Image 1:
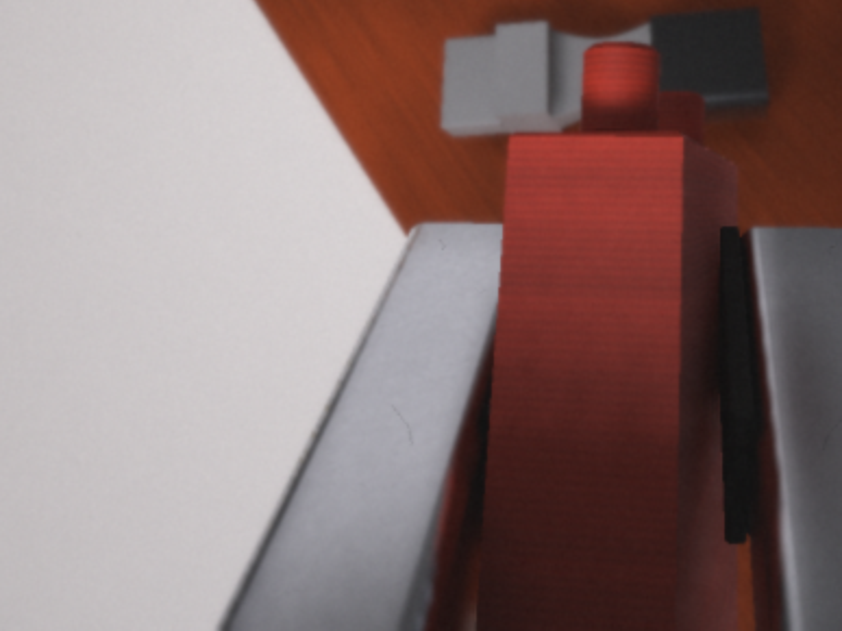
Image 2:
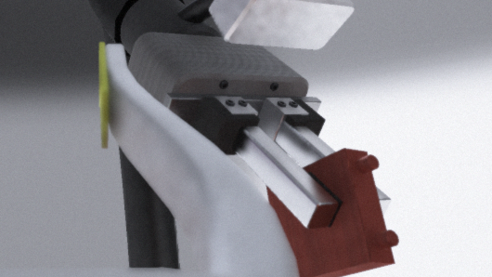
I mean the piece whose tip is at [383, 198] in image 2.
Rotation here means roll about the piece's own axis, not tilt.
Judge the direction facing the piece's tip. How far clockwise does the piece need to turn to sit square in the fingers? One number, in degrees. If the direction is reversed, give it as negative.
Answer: -8
